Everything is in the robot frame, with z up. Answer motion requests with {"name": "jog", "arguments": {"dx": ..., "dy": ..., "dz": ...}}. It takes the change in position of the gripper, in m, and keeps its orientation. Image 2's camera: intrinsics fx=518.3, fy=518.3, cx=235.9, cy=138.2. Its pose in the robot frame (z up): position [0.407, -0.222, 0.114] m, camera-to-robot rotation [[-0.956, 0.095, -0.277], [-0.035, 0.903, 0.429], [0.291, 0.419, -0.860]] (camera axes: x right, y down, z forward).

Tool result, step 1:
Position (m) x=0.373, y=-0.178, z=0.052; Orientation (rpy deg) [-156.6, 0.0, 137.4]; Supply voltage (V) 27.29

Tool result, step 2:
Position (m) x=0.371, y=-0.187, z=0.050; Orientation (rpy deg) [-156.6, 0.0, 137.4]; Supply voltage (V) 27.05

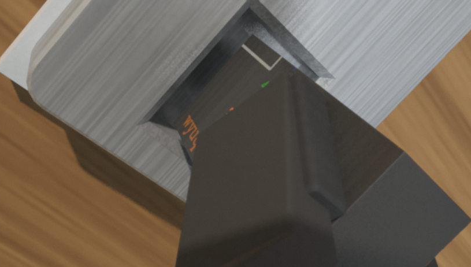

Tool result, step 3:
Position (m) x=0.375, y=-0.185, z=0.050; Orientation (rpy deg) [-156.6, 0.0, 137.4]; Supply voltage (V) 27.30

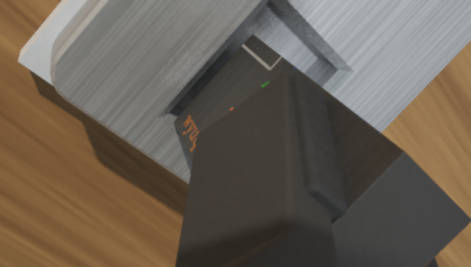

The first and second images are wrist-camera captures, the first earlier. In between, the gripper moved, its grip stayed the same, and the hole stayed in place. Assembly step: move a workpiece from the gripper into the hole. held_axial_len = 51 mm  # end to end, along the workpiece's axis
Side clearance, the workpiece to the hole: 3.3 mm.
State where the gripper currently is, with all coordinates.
x=0.375, y=-0.185, z=0.050
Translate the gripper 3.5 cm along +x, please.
{"name": "jog", "arguments": {"dx": 0.035, "dy": 0.000, "dz": 0.000}}
